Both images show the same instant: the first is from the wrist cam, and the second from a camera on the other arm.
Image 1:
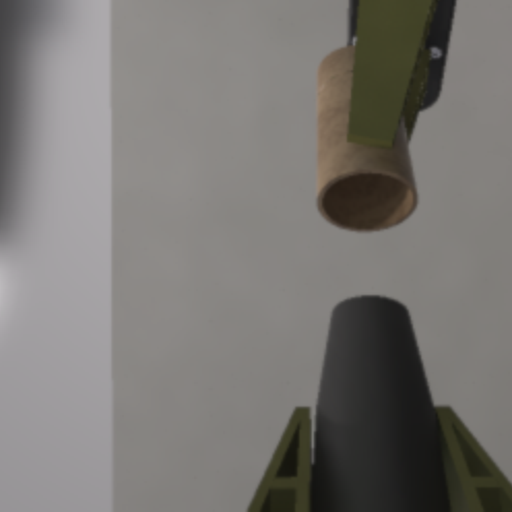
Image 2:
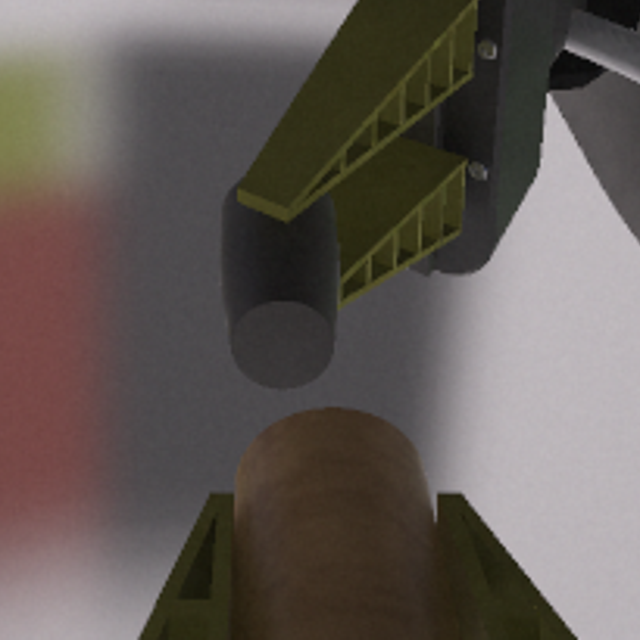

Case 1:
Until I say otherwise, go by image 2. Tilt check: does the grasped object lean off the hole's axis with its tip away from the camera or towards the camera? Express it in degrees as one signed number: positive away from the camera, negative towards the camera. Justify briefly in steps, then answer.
Tip at x=282, y=345
30 mm back along its center line: x=278, y=228
If it were straight, that would be at x=278, y=224
The difference has a component of 4.6 px away from the camera
At about 4.42 px/mm, that's 4.6 / 4.42 = 1.0 mm
Its back end leans asin(1.0 / 30) = 2° that way, so its tip points towards the camera
Final answer: -2
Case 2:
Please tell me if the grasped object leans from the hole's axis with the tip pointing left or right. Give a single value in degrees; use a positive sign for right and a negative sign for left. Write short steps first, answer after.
Tip at x=282, y=345
30 mm back along its center line: x=278, y=228
If it were straight, that would be at x=278, y=224
The difference has a component of 0.0 px right
At about 5.09 px/mm, that's 0.0 / 5.09 = 0.0 mm
Its back end leans asin(0.0 / 30) = 0° that way
Final answer: 0
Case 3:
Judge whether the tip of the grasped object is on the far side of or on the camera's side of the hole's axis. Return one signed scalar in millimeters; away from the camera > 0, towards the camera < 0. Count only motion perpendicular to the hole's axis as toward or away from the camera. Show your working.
Image 2: tip at x=282, y=345, hole at x=330, y=484
Image 1: tip at x=370, y=315, hole at x=367, y=202
Let g be the gap along the axis, d the offset away from image 2's camera, and s the offset to the right in image 2
s ≈ -5.6 mm
In image 2 it looks 18.0 mm out along the axis: 0.78 g - 0.63 d - 0.02 s = 18.0
In image 1 it looks -1.6 mm across the axis (right is positive): -0.99 d + 0.17 s = -1.6
Solving: g = 23.5 mm, d = 0.7 mm
Final answer: 0.7
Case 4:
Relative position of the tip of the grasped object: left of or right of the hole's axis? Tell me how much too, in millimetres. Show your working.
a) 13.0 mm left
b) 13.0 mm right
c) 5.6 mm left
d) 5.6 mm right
Tip at x=282, y=345, hole at x=330, y=484
Gap along the axis ≈ 23.7 mm
Pushed straight in, it lands at x=287, y=490
Its miss has a component of 43.1 px left
Scale that way ≈ 7.73 px/mm
Offset = 43.1 / 7.73 = 5.6 mm
Final answer: c
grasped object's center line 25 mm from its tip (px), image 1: x=377, y=467
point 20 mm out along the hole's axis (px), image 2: x=319, y=358
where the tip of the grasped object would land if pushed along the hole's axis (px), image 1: x=362, y=216
